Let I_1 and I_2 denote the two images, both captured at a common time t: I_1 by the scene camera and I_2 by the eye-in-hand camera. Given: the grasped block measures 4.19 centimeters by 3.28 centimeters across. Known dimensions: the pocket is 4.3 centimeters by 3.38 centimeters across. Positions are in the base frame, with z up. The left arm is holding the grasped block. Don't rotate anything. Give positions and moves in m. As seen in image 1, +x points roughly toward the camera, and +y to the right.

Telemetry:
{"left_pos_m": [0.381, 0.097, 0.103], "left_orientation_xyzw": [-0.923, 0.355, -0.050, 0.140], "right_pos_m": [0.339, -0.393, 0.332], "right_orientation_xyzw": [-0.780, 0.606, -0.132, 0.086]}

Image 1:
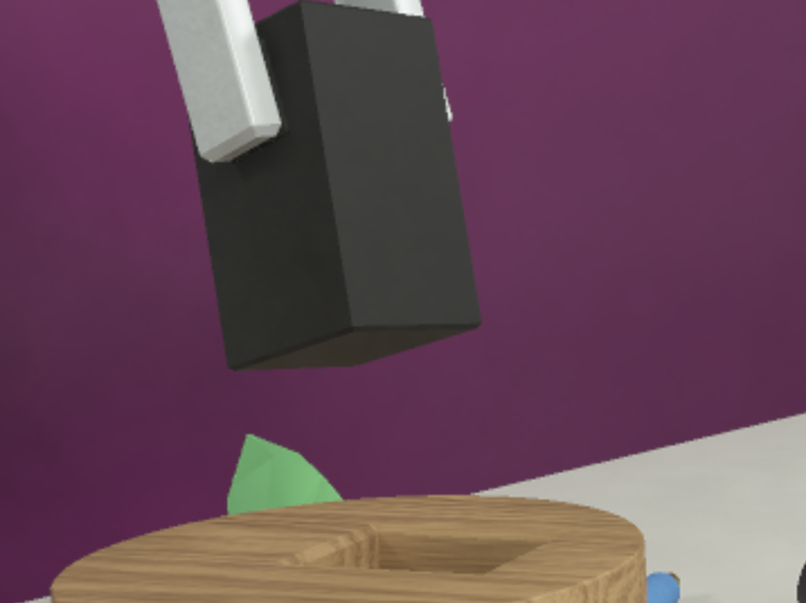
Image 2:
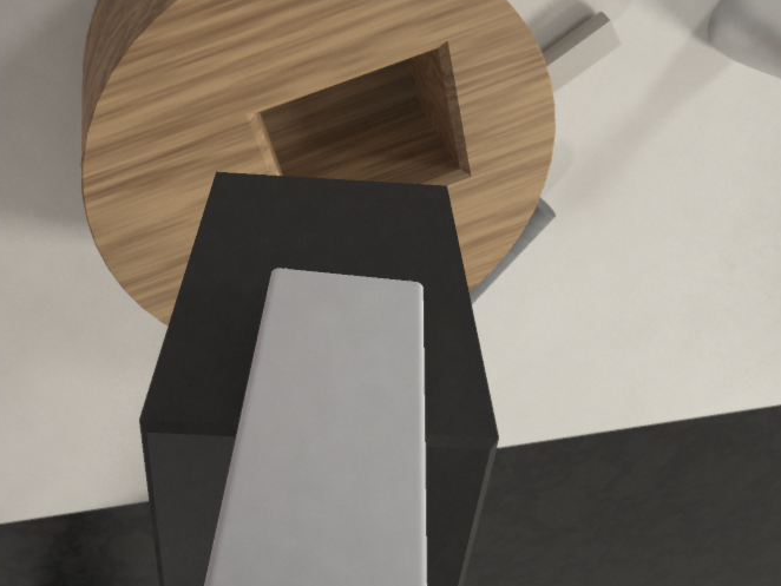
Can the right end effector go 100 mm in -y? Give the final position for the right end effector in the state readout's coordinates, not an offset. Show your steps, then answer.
Now at [0.339, -0.393, 0.332]
Move by [0.000, -0.100, 0.000]
x: 0.339 + 0.000 = 0.339
y: -0.393 - 0.100 = -0.493
z: 0.332 + 0.000 = 0.332
Answer: [0.339, -0.493, 0.332]
